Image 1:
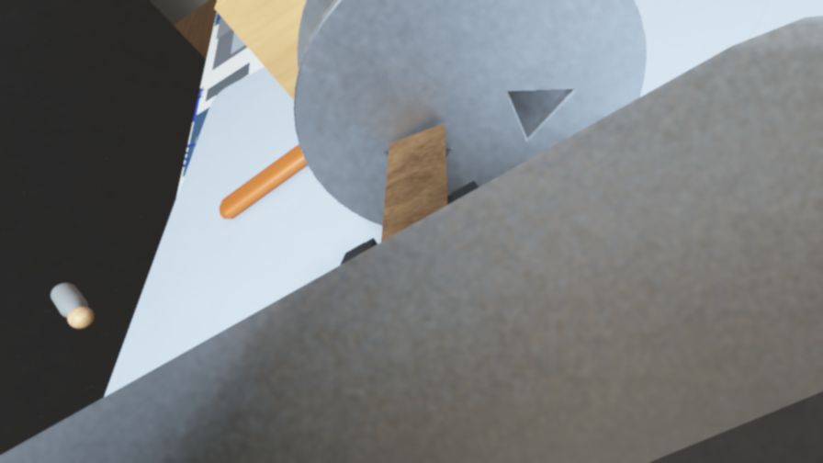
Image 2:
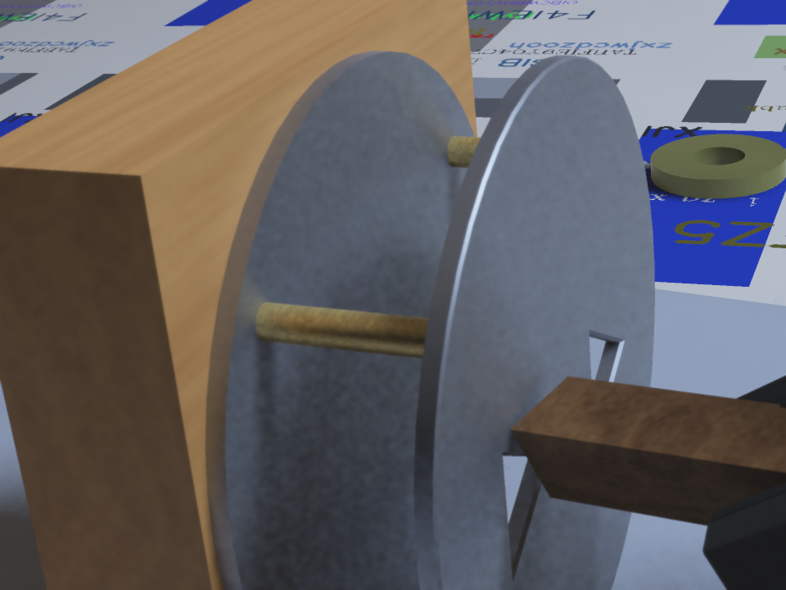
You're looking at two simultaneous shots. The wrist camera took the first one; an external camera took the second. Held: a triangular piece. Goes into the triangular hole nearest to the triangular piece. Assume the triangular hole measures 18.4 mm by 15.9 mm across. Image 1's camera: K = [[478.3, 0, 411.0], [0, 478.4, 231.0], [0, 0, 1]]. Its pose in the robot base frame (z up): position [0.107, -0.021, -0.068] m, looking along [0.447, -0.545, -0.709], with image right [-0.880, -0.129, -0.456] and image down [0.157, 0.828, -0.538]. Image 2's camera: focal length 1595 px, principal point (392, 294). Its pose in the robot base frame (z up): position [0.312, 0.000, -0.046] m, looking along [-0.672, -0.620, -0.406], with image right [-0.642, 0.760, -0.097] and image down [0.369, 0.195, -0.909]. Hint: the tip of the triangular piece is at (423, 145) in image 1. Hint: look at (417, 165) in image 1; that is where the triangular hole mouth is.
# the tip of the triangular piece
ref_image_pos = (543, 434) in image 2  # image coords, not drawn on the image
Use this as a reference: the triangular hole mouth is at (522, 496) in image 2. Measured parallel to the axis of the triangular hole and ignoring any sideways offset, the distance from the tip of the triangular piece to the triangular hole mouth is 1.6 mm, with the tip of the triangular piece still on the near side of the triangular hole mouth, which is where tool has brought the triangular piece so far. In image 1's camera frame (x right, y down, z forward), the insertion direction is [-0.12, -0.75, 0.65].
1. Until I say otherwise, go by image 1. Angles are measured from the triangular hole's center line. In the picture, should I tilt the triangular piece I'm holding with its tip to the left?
Yes

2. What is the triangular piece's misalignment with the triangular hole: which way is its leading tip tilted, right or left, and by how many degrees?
Right, 9 degrees

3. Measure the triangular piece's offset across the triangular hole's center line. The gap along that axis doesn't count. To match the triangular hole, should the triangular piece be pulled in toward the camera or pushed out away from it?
Pushed out

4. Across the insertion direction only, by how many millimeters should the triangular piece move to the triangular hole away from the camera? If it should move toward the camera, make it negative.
+8.1 mm

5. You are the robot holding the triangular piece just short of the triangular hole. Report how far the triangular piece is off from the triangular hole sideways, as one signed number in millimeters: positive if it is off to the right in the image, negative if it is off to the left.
+3.0 mm

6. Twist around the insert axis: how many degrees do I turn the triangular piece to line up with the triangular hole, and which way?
28°, clockwise

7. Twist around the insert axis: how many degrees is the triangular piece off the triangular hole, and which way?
28°, counterclockwise

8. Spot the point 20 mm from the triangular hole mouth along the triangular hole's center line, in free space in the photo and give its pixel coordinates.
(427, 214)

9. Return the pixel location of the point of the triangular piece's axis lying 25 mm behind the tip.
(423, 211)

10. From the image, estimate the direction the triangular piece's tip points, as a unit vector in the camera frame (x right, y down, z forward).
[0.03, -0.77, 0.64]

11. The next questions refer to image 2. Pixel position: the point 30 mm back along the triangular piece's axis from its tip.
(756, 467)

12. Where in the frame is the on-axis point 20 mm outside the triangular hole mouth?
(667, 517)

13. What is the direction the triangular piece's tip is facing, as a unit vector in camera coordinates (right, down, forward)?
[-0.84, -0.09, 0.54]

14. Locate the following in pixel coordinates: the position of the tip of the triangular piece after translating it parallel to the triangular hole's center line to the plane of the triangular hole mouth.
(532, 433)

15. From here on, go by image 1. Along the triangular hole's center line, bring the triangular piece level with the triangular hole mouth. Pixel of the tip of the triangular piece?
(423, 142)

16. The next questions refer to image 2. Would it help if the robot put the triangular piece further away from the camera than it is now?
No
